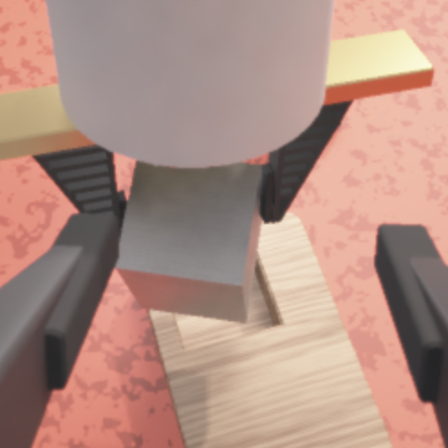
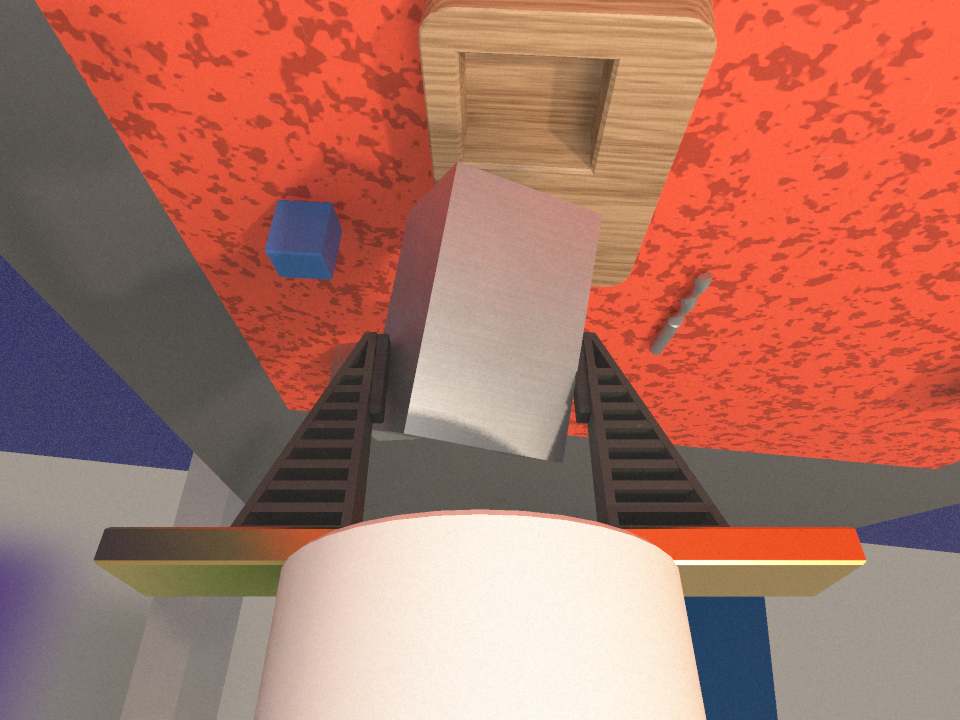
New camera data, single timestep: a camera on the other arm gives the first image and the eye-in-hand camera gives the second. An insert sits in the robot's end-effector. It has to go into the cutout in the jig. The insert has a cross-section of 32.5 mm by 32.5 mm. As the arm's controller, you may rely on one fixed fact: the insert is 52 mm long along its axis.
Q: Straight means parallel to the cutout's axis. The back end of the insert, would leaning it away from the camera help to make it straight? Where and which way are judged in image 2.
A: No

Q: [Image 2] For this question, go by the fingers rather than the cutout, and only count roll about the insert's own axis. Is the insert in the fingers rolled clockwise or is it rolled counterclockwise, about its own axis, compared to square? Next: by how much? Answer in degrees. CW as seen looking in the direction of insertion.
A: 23° clockwise
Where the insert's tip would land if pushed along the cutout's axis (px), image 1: (205, 304)

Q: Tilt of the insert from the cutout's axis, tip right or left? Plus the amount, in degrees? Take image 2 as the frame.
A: 6° right
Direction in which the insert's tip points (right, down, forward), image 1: [0.03, 0.27, 0.96]
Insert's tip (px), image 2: (499, 212)
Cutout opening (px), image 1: (219, 294)
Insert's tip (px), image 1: (202, 265)
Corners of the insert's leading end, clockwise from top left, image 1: (160, 209), (261, 223), (246, 323), (142, 308)

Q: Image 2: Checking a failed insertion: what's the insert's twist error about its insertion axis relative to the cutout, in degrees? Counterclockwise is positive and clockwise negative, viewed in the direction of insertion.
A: -26°

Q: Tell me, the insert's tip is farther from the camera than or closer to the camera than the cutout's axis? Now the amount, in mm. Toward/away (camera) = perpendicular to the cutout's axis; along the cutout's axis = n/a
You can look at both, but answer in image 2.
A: 2 mm farther

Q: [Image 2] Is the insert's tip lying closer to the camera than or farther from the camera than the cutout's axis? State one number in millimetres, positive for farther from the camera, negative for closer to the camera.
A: +2
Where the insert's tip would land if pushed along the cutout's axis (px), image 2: (505, 125)
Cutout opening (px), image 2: (530, 119)
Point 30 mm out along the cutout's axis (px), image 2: (524, 223)
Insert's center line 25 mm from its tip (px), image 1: (196, 243)
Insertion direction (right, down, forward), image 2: [0.08, -0.90, 0.42]
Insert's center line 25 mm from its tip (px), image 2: (479, 321)
